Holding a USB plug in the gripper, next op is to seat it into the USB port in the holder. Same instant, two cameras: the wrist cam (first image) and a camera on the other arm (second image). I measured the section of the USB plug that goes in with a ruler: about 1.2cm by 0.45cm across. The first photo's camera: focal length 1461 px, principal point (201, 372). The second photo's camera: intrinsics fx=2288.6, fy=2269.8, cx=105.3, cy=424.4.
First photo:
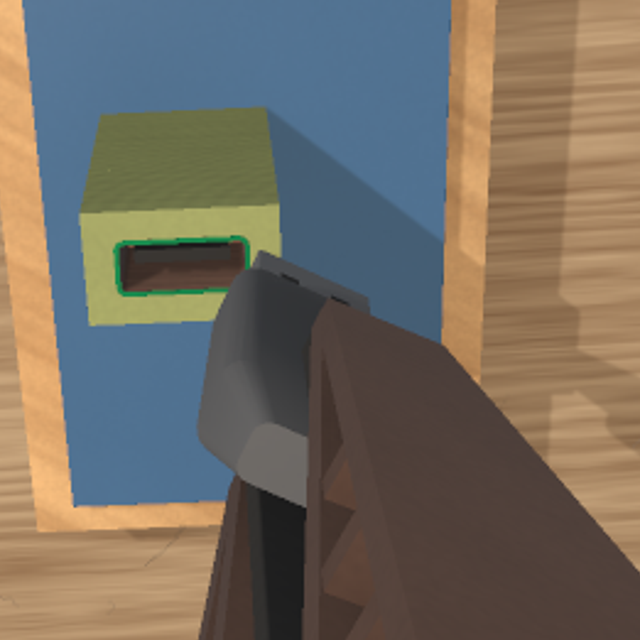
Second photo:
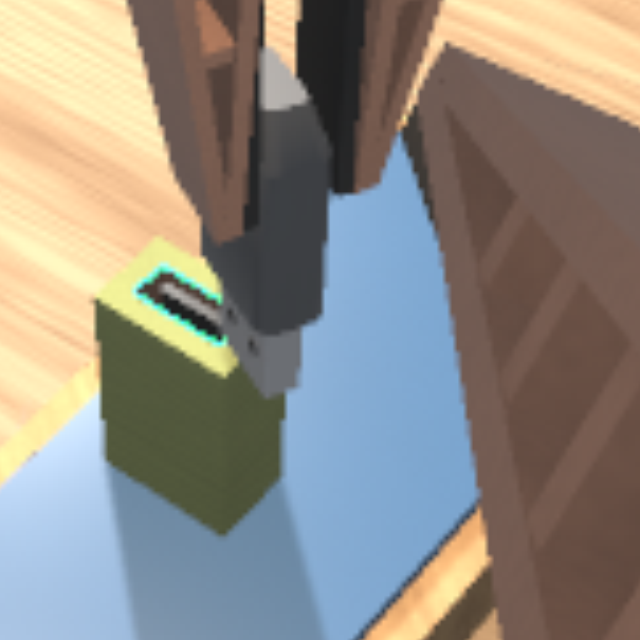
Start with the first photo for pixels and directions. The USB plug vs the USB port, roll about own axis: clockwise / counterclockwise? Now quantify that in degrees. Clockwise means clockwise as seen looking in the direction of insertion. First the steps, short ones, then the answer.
Across its leading end, its midline runs from (250, 267) to (359, 316)
Matched to the USB port, that would run from (244, 293) to (365, 290)
So it's rolled about 27° clockwise
So: 27° clockwise

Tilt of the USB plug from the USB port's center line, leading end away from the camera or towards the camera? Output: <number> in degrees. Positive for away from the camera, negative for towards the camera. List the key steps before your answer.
If it were straight, the USB plug would be seen about 24° from end-on
It's seen about 19° from end-on
Its tail end leans 24 - 19 = 5° towards the camera, so its leading end points away from the camera
So: 5

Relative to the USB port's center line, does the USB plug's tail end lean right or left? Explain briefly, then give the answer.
Leading end at (305, 292)
30 mm back along its center line: (306, 412)
If it were straight, that would be at (328, 440)
The difference has a component of 20.5 px left
At about 12.46 px/mm, that's 20.5 / 12.46 = 1.6 mm
Its tail end leans asin(1.6 / 30) = 3° that way, so its leading end points right
So: Left

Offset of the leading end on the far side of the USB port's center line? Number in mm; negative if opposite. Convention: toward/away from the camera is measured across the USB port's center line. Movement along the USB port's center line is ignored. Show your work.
The first photo: leading end at (305, 292), USB port at (182, 266)
The second photo: leading end at (258, 359), USB port at (190, 304)
Let g be the gap along the axis, d the offset away from the first photo's camera, and s the offset to the right in the first photo
s ≈ 12.0 mm
In the first photo it looks 2.2 mm out along the axis: 0.38 g + 0.92 d - 0.1 s = 2.2
In the second photo it looks -6.4 mm out along the axis: 0.63 g - 0.61 d - 0.47 s = -6.4
Solving: g = 1.7 mm, d = 3.0 mm
So: 3.0

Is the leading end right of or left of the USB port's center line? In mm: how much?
12.0 mm right

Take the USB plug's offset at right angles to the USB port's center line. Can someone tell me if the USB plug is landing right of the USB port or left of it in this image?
It's landing right of it.
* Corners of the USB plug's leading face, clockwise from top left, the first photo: (259, 248), (369, 297), (349, 335), (240, 287)
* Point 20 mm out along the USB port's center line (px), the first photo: (179, 354)
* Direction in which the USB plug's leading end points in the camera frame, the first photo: [0.06, -0.37, 0.93]
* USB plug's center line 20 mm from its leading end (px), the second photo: (262, 232)
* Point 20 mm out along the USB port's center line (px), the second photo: (188, 190)
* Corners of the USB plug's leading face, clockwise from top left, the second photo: (218, 331), (253, 320), (300, 388), (264, 400)
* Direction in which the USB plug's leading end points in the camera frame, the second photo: [0.03, 0.67, 0.74]
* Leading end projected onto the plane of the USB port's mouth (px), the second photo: (258, 368)
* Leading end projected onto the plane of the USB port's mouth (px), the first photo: (303, 285)

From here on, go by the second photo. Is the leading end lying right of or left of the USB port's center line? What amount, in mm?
7.9 mm right
